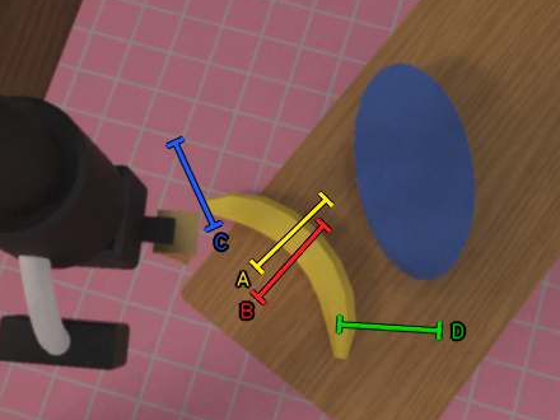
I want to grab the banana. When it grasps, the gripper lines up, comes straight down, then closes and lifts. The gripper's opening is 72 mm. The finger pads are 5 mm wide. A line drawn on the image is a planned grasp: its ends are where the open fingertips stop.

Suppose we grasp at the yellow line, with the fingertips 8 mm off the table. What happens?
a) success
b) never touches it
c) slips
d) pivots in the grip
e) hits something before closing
a
